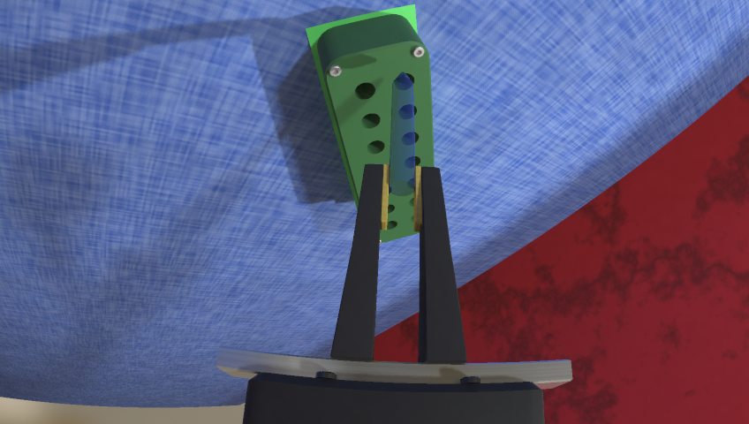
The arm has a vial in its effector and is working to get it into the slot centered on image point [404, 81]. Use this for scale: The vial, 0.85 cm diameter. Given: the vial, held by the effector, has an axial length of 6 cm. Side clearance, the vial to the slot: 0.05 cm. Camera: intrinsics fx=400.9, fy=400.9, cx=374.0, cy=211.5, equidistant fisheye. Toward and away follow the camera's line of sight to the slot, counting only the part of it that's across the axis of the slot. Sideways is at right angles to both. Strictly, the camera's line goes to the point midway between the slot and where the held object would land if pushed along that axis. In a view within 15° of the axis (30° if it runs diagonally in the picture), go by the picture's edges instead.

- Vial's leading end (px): (402, 73)
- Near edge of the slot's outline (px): (400, 74)
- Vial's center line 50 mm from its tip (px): (402, 165)
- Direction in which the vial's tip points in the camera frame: [0.05, -0.84, 0.54]
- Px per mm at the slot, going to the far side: 1.7
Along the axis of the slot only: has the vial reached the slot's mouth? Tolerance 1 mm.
No
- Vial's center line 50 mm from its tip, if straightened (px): (442, 156)
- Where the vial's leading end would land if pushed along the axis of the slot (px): (397, 62)
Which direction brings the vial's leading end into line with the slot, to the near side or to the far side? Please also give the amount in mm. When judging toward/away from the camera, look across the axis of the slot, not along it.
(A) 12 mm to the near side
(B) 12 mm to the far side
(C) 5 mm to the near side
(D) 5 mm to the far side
B
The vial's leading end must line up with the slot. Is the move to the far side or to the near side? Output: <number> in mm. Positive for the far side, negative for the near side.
12
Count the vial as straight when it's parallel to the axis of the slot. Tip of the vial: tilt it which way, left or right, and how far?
16° to the left
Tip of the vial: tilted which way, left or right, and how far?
16° to the right
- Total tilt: 16°
